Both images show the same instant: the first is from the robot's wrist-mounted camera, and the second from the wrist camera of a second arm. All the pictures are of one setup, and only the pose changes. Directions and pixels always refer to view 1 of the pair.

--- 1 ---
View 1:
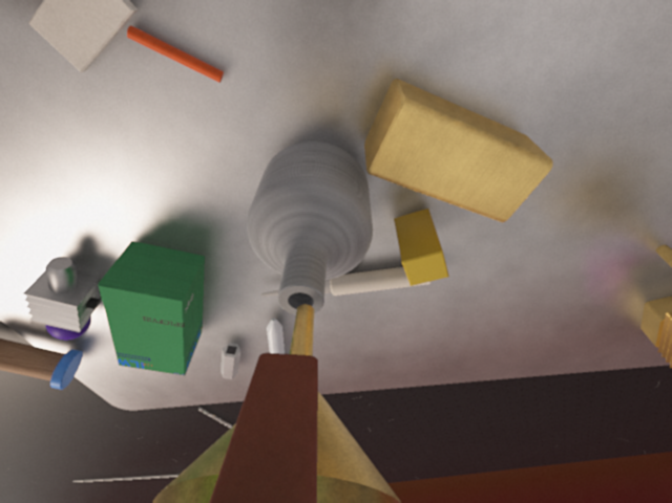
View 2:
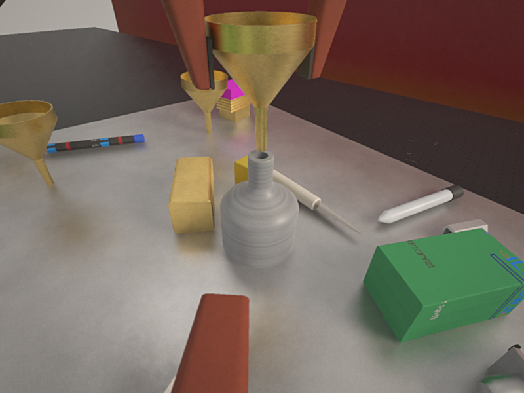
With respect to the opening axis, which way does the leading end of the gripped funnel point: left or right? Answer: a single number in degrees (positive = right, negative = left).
0

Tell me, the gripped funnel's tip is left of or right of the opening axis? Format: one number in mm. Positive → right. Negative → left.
2.0

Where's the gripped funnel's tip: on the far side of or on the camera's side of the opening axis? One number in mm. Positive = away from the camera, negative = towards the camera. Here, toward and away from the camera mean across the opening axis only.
1.0
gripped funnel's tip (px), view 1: [305, 310]

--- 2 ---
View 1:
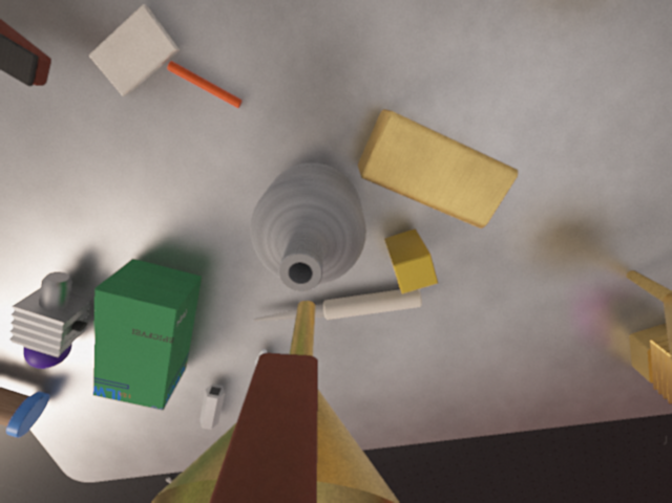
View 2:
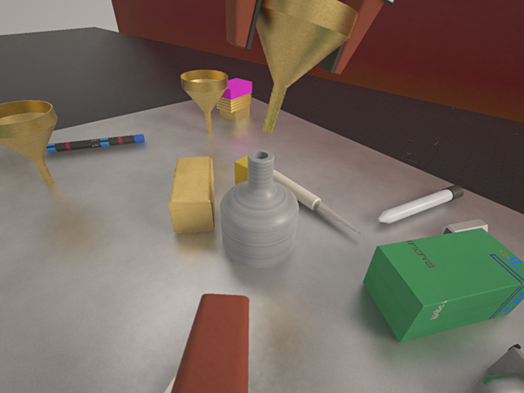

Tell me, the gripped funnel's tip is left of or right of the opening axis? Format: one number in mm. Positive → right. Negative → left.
3.9

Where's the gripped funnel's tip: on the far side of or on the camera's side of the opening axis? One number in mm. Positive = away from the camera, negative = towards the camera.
4.9
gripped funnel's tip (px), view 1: [306, 306]

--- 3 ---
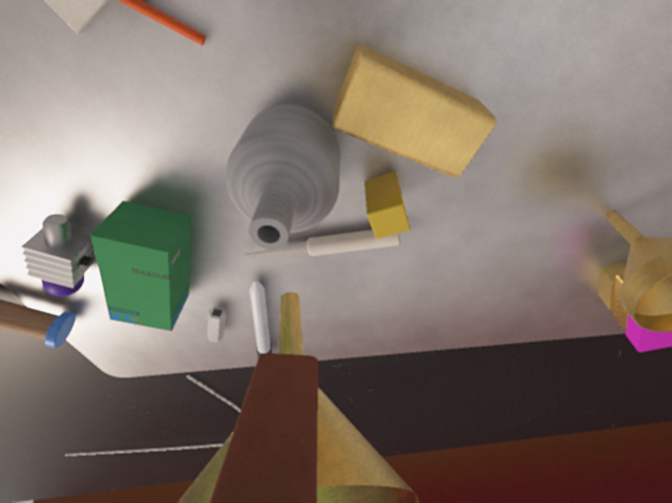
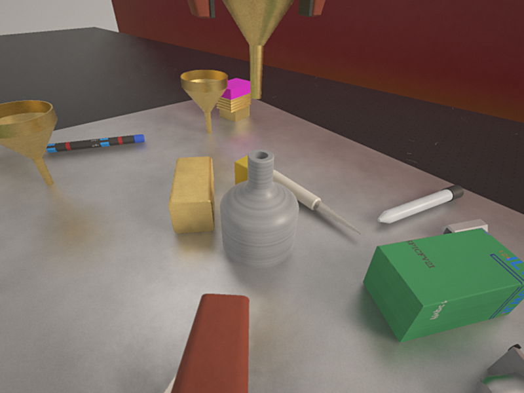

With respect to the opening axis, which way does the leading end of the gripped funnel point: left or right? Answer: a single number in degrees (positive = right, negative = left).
-9

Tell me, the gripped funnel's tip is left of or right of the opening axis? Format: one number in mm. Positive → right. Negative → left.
11.9
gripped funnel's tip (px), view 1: [290, 297]

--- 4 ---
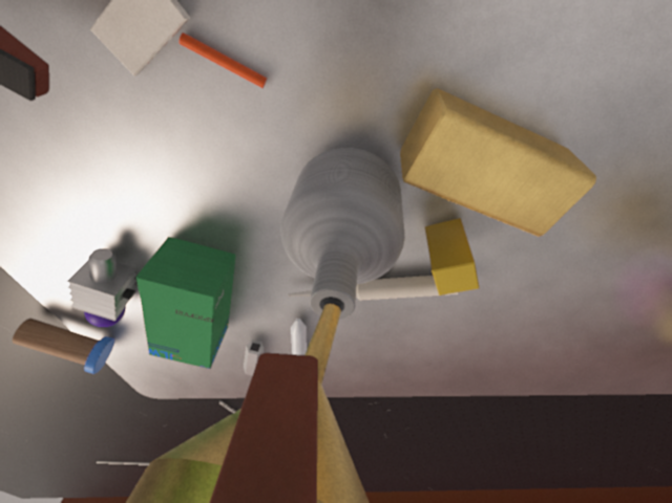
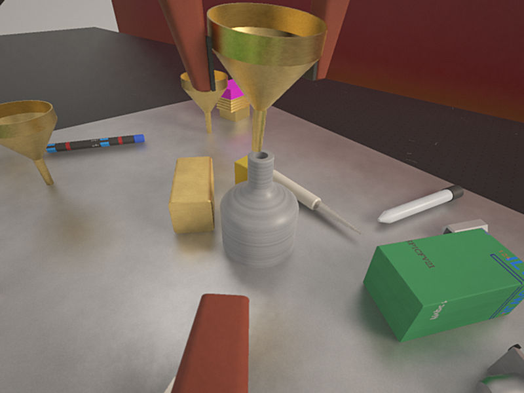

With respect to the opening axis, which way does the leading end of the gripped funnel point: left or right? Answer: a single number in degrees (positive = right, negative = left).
8

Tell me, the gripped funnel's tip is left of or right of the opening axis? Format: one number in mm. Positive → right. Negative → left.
0.3

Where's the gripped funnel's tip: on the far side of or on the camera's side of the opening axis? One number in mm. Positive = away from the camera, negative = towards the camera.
-2.8
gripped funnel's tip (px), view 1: [332, 310]

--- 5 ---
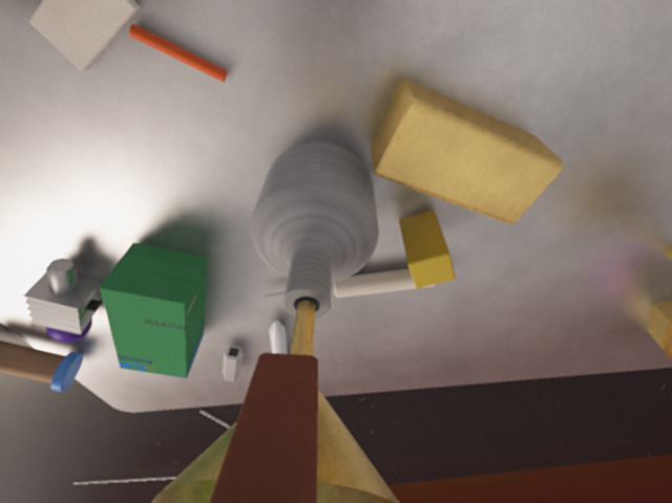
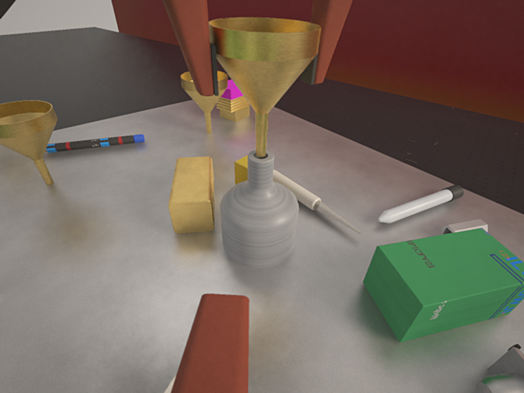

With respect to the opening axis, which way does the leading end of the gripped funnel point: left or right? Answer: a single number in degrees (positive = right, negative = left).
0

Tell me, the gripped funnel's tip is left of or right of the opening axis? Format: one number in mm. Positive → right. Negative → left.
0.0

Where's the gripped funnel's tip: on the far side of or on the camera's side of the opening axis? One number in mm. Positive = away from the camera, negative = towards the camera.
0.0
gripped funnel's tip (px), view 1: [306, 306]

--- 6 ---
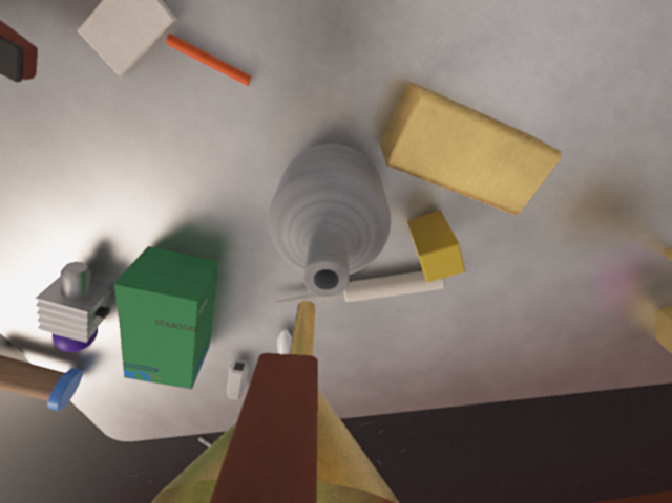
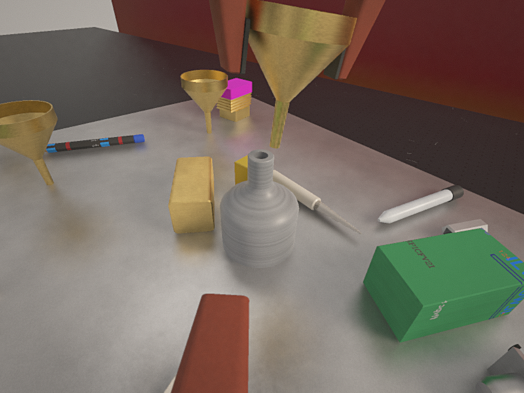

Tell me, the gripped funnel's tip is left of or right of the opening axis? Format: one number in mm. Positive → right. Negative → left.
-5.6

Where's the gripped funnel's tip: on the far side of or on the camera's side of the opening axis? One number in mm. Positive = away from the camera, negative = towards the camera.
5.8
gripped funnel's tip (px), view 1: [306, 306]
